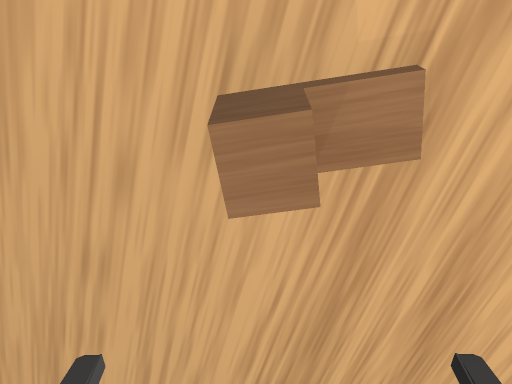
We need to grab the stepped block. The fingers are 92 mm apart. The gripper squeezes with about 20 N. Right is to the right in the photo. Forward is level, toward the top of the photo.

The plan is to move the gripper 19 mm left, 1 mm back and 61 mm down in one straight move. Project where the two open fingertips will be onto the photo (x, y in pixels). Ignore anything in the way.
[109, 230] and [338, 229]

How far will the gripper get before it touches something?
All the way

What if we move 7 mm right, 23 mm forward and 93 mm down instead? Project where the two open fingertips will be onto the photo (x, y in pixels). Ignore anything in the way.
[183, 144] and [389, 143]

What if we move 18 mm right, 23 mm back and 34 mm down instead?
[196, 321] and [446, 320]

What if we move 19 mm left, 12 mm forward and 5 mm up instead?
[6, 345] and [391, 343]

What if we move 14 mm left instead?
[49, 360] and [397, 358]
